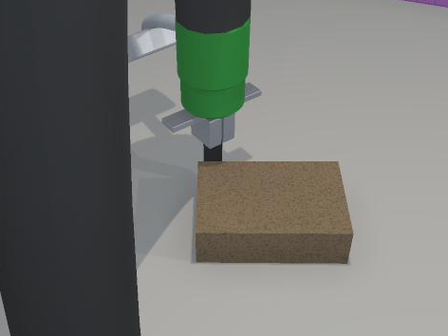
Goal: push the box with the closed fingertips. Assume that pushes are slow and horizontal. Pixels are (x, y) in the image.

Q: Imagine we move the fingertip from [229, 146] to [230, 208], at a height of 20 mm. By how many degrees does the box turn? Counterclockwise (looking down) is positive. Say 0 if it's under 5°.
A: 31
